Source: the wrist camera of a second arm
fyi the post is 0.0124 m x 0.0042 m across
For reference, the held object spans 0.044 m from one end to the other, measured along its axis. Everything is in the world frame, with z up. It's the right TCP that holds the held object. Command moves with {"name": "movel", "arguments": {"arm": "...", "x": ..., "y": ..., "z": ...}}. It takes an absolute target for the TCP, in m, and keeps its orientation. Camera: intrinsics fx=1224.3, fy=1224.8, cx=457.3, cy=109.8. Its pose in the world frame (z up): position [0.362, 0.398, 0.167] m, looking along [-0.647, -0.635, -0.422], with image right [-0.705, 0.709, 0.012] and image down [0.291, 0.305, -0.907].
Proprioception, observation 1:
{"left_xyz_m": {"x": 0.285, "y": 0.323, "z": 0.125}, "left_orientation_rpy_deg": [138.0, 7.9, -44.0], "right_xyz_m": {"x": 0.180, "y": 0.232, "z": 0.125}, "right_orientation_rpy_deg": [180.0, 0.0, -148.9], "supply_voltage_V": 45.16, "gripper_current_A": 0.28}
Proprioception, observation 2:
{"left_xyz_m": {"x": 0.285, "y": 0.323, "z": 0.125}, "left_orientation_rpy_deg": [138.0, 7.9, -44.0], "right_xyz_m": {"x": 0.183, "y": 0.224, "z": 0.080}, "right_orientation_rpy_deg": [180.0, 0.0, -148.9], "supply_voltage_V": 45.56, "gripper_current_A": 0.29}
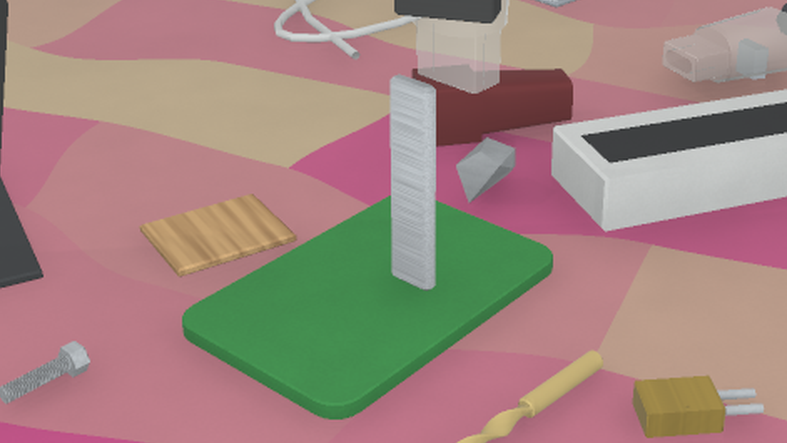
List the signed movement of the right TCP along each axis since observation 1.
{"x": 0.003, "y": -0.008, "z": -0.045}

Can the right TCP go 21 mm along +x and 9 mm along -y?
{"name": "movel", "arguments": {"arm": "right", "x": 0.204, "y": 0.215, "z": 0.080}}

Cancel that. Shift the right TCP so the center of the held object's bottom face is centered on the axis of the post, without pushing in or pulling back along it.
{"name": "movel", "arguments": {"arm": "right", "x": 0.189, "y": 0.216, "z": 0.080}}
